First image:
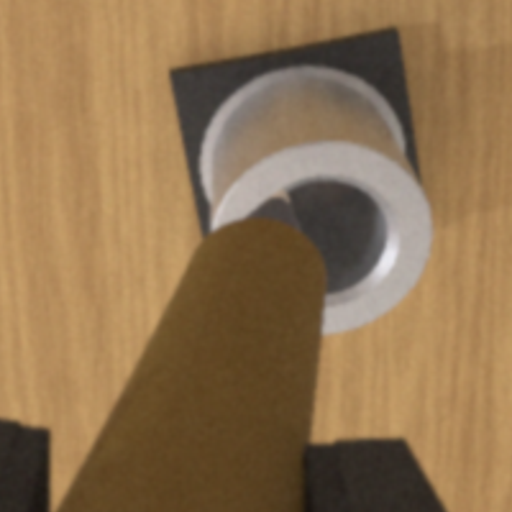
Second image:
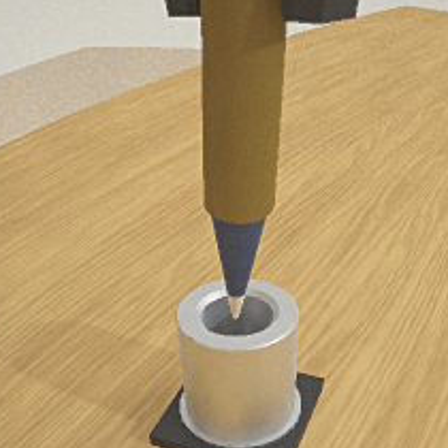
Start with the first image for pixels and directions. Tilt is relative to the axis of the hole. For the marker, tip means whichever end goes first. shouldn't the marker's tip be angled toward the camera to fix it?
yes

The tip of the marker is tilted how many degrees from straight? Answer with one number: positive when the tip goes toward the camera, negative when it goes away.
-8°

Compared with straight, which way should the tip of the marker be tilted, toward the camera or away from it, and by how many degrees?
Toward the camera, 8°

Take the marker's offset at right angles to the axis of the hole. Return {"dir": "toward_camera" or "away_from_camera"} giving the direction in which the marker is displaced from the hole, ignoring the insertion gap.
{"dir": "toward_camera"}

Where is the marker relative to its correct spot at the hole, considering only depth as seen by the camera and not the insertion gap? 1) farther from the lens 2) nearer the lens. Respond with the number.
2

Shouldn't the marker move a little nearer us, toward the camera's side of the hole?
No

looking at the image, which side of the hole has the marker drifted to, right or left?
left

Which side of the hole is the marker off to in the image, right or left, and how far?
Left, 4.6 mm

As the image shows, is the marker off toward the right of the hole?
No

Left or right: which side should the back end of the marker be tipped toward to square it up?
Right
